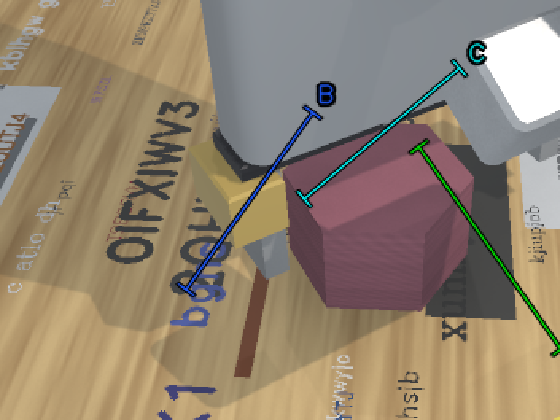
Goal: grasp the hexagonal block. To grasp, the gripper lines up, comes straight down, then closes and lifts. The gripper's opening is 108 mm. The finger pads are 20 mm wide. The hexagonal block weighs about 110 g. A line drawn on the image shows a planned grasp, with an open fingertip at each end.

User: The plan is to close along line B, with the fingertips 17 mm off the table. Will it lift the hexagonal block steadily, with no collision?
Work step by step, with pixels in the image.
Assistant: Open fingertips: (186, 289) and (312, 112)
Way in: clear.
Between the pads: nothing. They close 7 mm to the side of it.
Answer: No.
